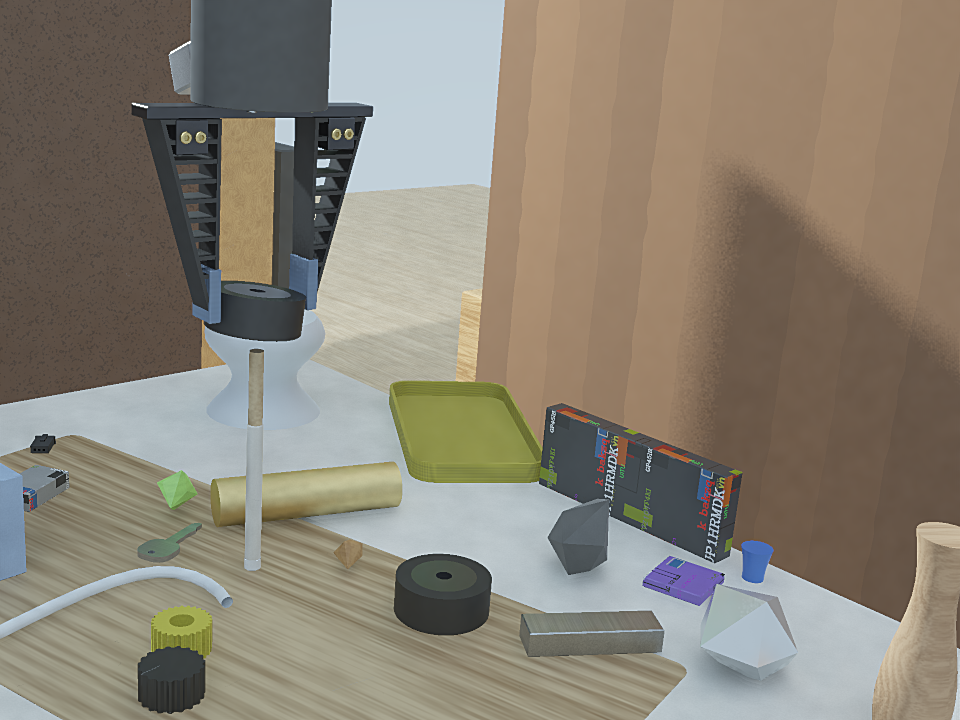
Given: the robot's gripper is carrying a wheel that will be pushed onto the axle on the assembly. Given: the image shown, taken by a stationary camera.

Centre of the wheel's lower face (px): (252, 330)
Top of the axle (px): (256, 350)
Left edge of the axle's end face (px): (249, 350)
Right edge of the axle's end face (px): (264, 350)
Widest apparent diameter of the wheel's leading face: 98 px
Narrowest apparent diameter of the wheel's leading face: 20 px
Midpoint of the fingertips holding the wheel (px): (256, 312)
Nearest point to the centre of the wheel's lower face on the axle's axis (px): (257, 332)
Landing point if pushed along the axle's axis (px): (252, 348)
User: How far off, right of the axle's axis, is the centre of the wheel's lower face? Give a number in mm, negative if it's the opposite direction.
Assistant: -2.4
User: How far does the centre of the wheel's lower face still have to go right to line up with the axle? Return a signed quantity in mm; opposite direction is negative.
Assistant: 2.4
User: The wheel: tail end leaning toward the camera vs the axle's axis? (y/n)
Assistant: No
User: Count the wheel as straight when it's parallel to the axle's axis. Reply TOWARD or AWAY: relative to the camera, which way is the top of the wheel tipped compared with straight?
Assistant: AWAY
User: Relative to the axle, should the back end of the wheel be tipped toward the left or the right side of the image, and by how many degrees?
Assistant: Toward the left side, 5.8 degrees
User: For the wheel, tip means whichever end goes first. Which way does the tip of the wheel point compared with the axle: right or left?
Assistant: Left
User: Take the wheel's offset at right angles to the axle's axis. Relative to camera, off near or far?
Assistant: Far
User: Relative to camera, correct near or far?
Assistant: Near
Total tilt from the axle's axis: 7.2°
